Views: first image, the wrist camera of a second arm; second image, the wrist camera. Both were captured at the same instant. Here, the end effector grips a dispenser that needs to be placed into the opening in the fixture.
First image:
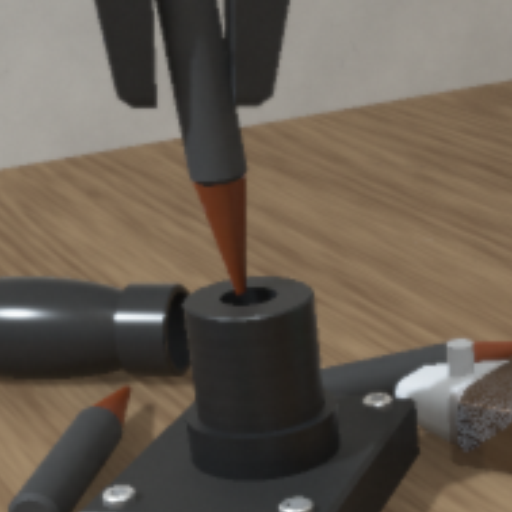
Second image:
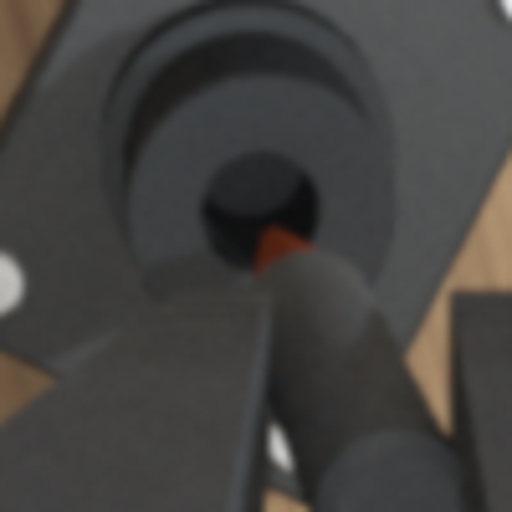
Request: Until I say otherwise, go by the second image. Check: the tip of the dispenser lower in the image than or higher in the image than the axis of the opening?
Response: Lower
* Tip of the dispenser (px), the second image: (273,239)
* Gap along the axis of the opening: 0 mm
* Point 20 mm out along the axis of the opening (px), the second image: (274,279)
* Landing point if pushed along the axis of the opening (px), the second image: (273,238)
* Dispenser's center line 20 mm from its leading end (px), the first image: (218,174)
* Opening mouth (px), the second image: (260,212)
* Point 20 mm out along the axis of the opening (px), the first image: (235,177)
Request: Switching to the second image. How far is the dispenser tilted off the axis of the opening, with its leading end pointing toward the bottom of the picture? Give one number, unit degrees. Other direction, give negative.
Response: -2
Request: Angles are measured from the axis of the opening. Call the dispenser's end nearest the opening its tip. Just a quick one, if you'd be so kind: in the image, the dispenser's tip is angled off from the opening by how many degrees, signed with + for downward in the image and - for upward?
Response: -2°
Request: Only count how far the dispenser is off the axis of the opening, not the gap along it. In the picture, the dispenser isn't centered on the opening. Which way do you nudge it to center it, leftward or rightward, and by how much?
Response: Leftward, 1 mm
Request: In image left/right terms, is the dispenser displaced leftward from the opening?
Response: No
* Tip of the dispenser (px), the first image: (240,291)
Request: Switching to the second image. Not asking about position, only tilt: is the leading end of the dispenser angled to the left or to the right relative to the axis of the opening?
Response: Left
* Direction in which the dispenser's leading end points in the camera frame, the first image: [0.12, 0.90, 0.41]
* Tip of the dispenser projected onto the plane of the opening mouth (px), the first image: (240,293)
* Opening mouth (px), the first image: (248,296)
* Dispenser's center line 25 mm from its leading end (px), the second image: (317,337)
